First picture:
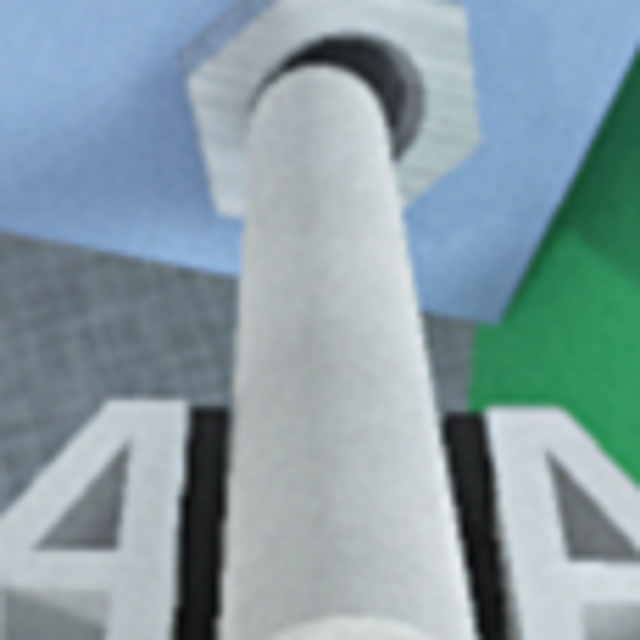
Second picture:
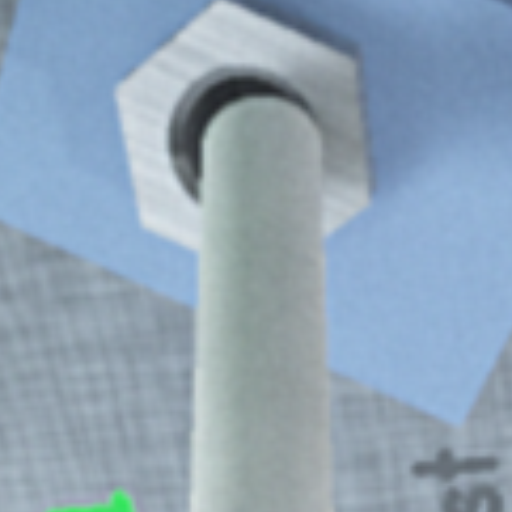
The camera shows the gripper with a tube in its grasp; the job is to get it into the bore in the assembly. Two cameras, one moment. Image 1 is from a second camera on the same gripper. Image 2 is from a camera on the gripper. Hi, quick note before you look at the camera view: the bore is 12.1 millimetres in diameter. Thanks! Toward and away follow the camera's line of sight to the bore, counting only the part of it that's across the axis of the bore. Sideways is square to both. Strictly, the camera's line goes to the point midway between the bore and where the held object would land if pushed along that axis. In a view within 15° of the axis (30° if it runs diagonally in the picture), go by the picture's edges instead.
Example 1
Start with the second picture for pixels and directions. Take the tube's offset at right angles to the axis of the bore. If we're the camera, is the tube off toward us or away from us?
toward us

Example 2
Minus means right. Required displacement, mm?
1.6 mm

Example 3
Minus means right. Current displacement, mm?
-1.6 mm

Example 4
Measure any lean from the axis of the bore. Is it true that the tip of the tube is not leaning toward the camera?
No

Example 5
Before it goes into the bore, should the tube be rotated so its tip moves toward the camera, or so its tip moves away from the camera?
It should be rotated so its tip moves away from the camera.

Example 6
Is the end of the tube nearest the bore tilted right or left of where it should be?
left
